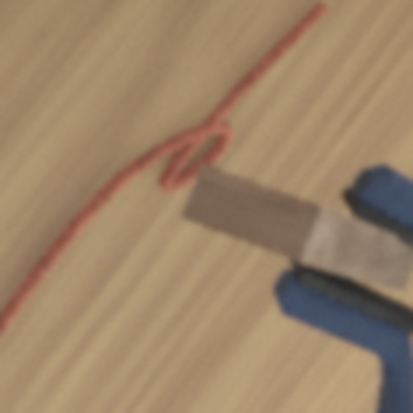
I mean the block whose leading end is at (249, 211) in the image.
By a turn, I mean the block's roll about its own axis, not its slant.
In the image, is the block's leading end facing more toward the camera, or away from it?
Toward
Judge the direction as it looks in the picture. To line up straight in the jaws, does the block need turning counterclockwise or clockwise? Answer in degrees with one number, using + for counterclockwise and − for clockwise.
-21
